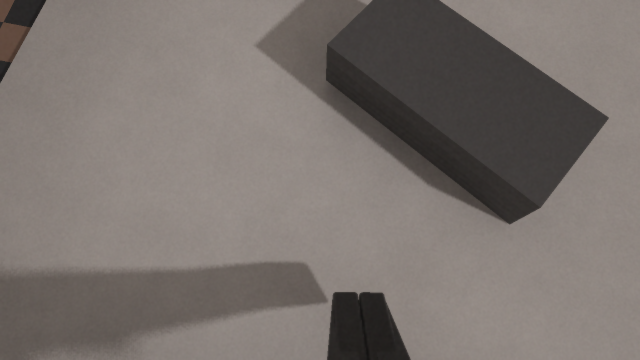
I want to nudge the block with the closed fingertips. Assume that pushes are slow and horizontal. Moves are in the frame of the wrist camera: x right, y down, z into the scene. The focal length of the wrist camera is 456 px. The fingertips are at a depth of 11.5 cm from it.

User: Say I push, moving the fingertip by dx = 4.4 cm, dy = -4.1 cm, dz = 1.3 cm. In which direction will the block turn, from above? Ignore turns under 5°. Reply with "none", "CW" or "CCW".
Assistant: CCW
